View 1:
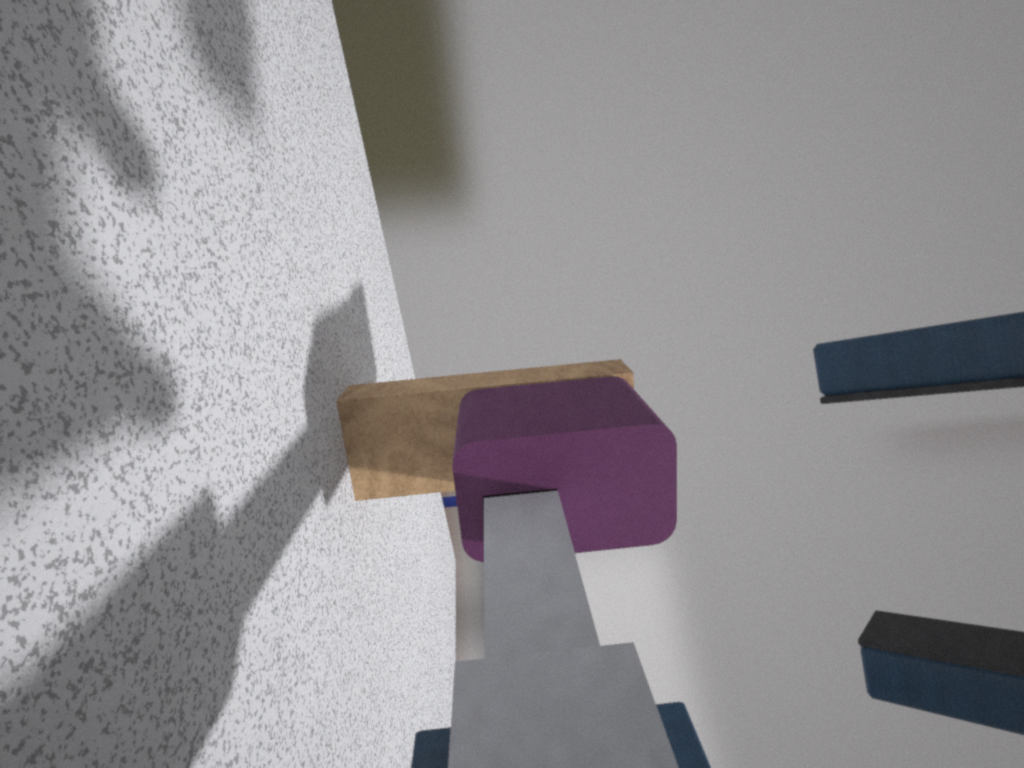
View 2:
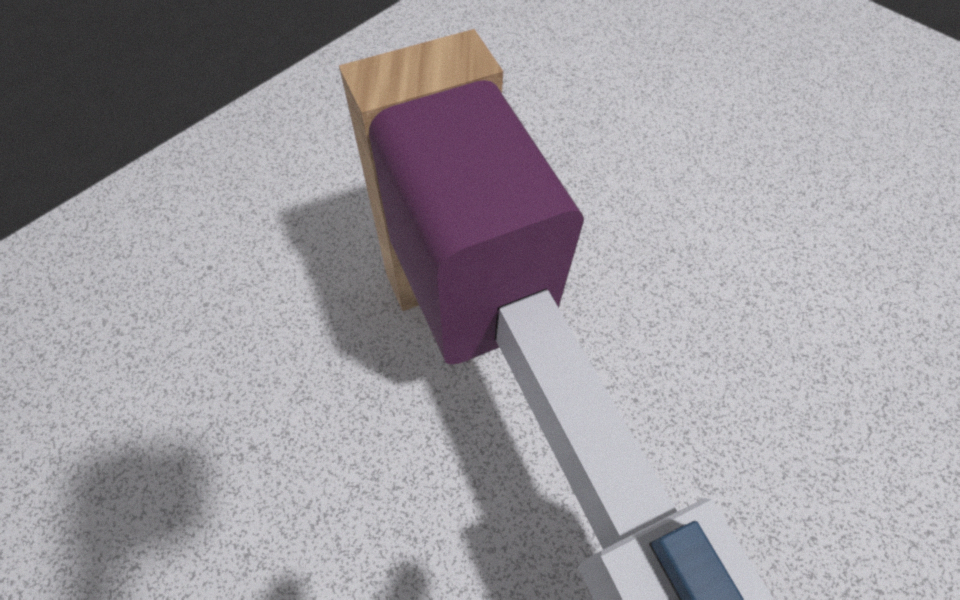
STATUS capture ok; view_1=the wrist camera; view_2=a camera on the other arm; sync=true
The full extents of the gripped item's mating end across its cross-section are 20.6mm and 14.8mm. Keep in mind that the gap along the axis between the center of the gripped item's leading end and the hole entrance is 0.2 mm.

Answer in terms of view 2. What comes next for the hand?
It's lined up and straight, so push it straight in.
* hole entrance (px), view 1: (522, 516)
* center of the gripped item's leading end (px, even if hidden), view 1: (522, 516)
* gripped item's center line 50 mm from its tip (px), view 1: (540, 650)
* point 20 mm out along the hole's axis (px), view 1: (527, 558)
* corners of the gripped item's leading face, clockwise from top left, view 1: (486, 499), (555, 492), (558, 534), (491, 541)
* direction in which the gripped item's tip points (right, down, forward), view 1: [-0.05, -0.29, 0.96]
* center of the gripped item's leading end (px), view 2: (520, 315)
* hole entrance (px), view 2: (519, 315)
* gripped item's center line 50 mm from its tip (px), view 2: (607, 475)
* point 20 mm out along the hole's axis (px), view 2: (551, 374)
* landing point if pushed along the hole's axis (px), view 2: (519, 314)
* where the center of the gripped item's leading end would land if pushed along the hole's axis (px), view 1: (522, 516)
